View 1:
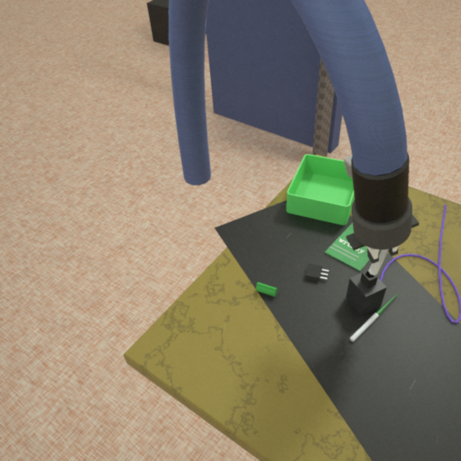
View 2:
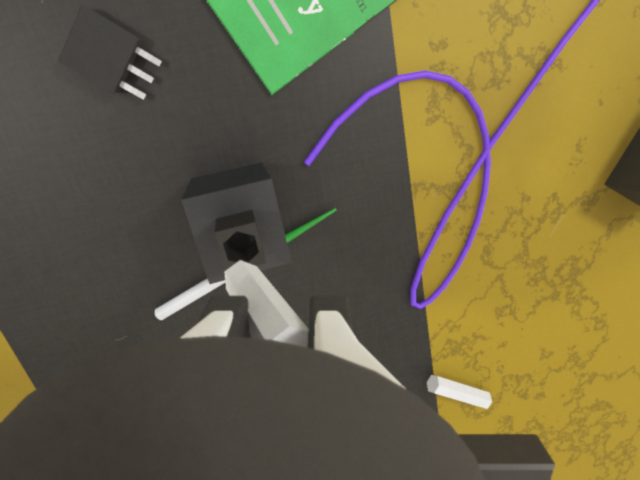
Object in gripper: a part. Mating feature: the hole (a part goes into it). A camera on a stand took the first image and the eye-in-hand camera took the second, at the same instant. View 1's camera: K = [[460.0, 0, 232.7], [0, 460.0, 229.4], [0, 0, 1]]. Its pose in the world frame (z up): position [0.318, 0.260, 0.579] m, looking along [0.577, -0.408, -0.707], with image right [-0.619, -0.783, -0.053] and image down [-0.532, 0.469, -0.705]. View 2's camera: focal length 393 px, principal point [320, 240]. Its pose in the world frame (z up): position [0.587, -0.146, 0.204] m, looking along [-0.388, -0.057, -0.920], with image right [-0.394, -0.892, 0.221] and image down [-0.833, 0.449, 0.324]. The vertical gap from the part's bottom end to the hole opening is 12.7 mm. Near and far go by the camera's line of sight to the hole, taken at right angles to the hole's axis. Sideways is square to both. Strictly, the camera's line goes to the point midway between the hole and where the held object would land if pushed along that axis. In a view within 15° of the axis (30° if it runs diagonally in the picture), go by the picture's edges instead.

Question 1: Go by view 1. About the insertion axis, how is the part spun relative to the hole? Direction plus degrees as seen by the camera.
CW 11°

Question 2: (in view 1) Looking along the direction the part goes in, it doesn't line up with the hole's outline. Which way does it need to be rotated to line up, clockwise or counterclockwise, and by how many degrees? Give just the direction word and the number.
counterclockwise 11

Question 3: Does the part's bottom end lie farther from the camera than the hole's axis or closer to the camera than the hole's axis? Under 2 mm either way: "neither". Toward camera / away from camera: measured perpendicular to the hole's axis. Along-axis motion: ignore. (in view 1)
Closer

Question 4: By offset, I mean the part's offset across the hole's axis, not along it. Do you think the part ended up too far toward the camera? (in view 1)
Yes

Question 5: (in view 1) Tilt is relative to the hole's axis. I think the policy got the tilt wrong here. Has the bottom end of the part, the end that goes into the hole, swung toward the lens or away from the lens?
toward

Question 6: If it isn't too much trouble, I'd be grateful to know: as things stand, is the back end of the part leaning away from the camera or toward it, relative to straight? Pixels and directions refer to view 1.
Away

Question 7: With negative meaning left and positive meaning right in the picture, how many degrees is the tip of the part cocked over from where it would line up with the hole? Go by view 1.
-8°

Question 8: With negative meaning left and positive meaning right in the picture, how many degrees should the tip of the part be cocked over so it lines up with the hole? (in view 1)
8°
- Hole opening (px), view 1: [370, 274]
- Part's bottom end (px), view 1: [372, 272]
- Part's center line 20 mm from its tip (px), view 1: [377, 261]
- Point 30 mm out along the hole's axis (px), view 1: [373, 260]
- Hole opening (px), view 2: [241, 248]
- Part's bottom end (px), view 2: [241, 277]
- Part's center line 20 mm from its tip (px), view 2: [257, 300]
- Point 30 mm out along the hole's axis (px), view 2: [244, 282]
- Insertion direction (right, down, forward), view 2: [-0.22, -0.32, 0.92]
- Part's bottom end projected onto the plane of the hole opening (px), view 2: [240, 263]
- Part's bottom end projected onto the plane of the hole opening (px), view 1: [371, 277]

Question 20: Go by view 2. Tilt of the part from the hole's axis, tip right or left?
Left

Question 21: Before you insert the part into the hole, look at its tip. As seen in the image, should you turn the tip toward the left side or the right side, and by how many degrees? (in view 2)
The right side, 12 degrees

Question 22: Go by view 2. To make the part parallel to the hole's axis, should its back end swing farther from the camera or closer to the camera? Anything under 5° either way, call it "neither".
neither

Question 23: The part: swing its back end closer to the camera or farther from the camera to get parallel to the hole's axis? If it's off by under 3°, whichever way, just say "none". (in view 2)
none
